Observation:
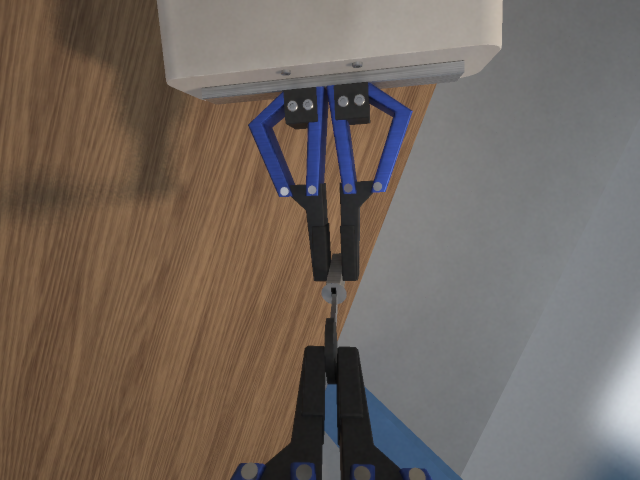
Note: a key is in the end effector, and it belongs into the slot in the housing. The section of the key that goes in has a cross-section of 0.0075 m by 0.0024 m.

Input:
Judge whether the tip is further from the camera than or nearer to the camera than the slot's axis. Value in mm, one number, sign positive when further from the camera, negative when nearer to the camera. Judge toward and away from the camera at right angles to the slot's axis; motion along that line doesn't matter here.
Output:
2
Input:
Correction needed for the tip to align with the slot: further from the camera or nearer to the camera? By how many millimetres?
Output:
2 mm nearer
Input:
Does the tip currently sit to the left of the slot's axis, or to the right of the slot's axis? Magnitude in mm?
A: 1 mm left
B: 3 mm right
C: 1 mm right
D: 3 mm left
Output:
C
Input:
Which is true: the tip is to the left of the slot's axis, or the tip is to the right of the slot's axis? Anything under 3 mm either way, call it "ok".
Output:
ok
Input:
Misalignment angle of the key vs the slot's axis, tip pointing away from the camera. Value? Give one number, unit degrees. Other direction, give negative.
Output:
6
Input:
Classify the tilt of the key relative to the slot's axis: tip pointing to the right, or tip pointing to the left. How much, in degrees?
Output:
3° left
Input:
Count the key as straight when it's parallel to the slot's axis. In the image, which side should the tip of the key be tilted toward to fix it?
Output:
Right
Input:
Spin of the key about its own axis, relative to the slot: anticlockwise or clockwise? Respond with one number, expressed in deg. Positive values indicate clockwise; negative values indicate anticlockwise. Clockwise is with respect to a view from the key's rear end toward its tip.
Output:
1
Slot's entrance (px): [334, 293]
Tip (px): [335, 297]
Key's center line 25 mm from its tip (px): [333, 324]
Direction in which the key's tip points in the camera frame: [0.07, -0.37, 0.93]
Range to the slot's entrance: 19.6 cm
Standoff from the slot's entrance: 1 mm
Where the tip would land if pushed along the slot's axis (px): [335, 296]
